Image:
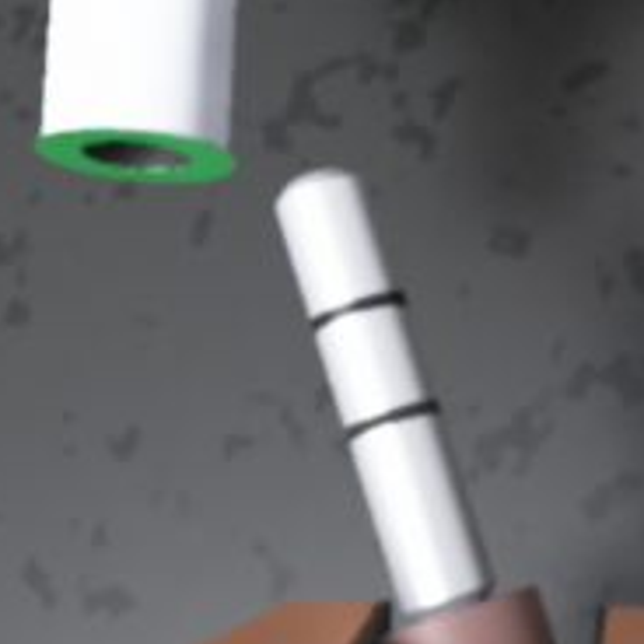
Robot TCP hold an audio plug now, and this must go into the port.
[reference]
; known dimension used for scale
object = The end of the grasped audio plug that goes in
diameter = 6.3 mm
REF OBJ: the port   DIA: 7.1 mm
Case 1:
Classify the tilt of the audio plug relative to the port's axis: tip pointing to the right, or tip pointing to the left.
left
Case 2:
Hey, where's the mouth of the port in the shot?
(136, 155)
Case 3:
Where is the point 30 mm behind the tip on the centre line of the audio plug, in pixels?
(454, 611)
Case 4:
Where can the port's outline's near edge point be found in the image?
(134, 140)
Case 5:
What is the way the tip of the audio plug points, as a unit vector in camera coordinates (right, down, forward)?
[-0.31, -0.94, 0.10]
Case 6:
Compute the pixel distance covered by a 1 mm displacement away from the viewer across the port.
4.1
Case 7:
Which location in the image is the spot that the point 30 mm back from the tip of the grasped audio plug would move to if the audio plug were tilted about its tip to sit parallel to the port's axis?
(297, 635)
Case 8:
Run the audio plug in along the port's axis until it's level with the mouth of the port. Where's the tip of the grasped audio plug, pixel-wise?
(319, 165)
